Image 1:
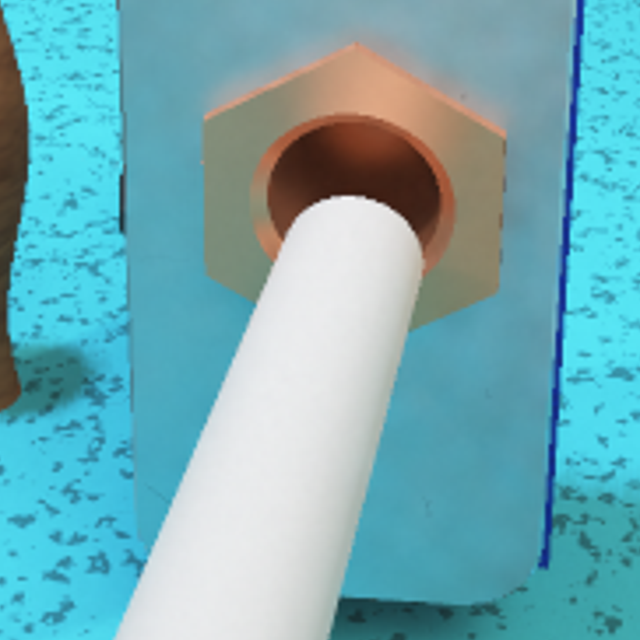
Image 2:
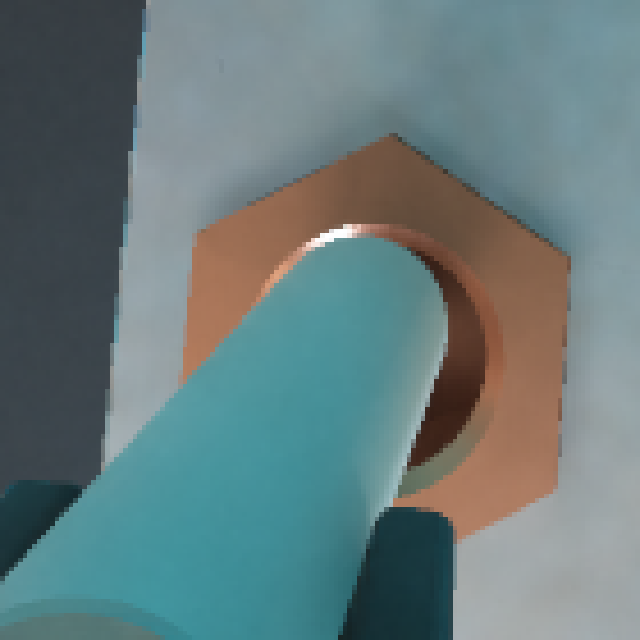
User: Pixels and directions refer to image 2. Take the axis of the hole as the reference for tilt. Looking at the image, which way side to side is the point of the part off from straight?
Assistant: Left

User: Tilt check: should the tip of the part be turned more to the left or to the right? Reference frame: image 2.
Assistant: right

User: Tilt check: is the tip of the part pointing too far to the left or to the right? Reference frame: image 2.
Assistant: left

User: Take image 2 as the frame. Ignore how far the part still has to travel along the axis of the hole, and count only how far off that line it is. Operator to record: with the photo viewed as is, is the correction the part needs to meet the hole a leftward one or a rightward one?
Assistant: Rightward

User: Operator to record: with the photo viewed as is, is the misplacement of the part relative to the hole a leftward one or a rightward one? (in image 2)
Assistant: Leftward

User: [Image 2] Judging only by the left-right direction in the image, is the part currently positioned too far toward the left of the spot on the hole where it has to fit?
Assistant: Yes

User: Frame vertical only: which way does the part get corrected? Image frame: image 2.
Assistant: Toward the bottom
